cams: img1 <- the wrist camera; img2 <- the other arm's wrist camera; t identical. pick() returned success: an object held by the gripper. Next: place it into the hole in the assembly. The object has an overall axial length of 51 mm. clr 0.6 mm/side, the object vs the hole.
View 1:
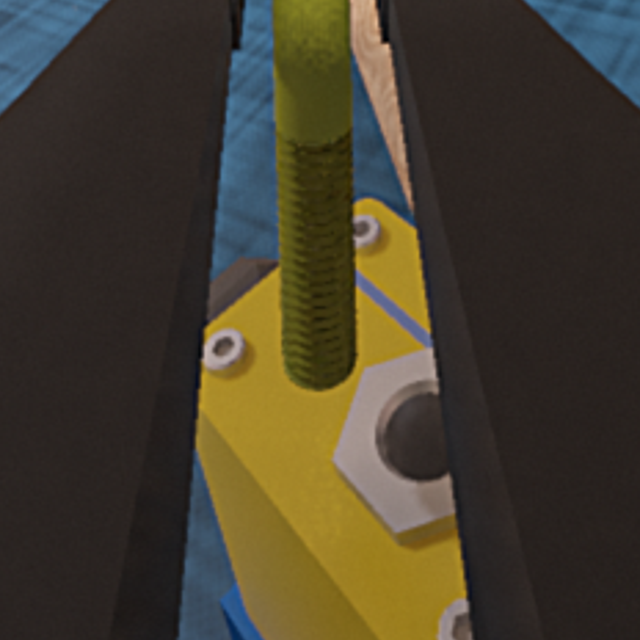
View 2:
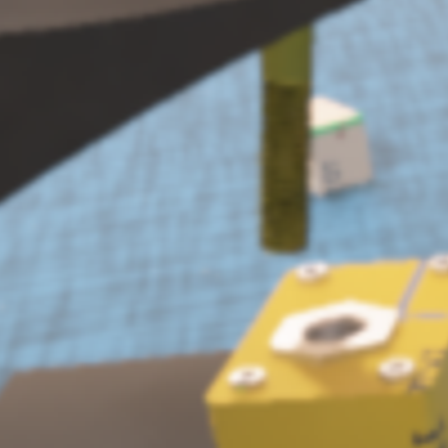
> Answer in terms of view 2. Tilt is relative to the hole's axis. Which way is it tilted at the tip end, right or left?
left
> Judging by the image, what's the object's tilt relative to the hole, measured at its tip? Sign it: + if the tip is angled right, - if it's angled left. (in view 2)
-10°
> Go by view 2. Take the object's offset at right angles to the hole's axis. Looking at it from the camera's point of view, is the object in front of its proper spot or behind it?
behind
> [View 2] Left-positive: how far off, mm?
5.4 mm
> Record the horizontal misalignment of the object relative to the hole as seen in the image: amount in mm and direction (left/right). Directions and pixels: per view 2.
5.4 mm left
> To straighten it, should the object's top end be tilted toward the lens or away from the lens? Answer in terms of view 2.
Away from the lens, 6 degrees.
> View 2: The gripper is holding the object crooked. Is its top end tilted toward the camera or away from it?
toward
